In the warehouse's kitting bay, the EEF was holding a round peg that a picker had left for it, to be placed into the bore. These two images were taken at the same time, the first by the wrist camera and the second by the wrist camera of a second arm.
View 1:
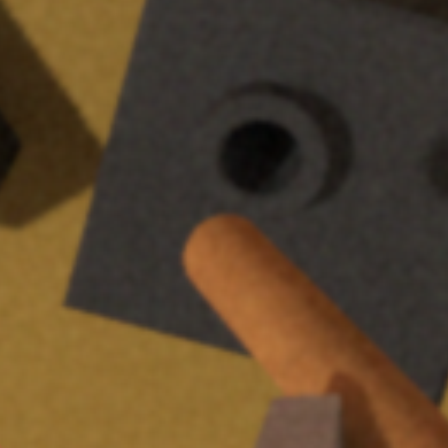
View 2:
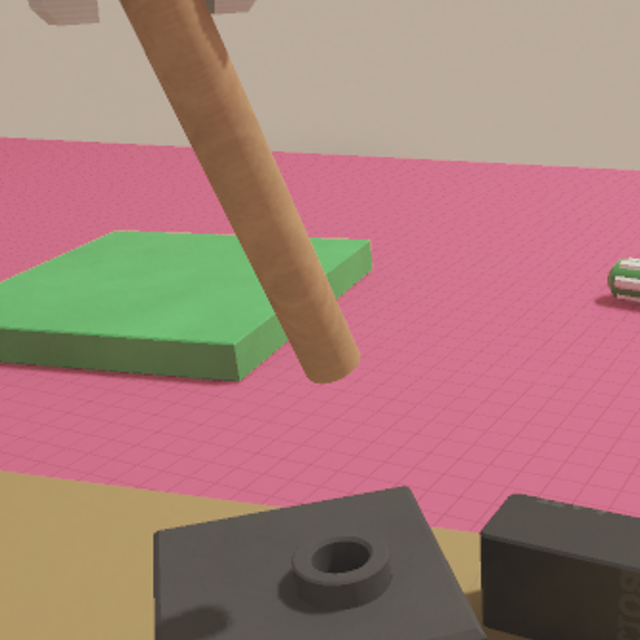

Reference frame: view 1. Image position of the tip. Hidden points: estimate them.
[225, 254]
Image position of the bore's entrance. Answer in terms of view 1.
[261, 159]
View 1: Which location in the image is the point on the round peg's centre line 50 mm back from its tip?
[386, 432]
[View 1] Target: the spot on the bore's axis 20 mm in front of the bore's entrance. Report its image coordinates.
[248, 225]
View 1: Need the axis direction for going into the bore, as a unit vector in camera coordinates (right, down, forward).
[0.02, -0.30, 0.95]
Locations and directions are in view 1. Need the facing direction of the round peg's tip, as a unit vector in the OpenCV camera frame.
[-0.32, -0.18, 0.93]
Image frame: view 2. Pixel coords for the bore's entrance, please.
[340, 554]
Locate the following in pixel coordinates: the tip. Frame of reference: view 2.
[333, 364]
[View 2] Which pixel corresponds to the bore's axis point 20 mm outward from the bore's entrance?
[327, 445]
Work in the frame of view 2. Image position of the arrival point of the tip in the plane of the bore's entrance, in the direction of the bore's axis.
[354, 559]
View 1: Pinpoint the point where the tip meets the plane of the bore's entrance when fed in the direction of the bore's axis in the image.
[250, 138]
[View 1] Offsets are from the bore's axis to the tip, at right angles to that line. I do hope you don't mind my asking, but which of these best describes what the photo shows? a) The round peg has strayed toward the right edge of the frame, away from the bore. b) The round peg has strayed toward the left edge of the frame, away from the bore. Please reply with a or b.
b
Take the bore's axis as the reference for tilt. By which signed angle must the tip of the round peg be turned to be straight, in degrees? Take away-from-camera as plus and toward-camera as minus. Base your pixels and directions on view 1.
-10°
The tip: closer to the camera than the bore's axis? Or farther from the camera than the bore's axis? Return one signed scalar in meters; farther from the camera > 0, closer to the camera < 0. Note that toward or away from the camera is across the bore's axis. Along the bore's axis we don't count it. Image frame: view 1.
-0.0023
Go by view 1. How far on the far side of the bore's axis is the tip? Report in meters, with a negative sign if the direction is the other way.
-0.0023
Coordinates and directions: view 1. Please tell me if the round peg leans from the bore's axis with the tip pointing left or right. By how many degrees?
Left, 18°
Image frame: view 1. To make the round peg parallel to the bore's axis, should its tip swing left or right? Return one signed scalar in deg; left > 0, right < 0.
-18
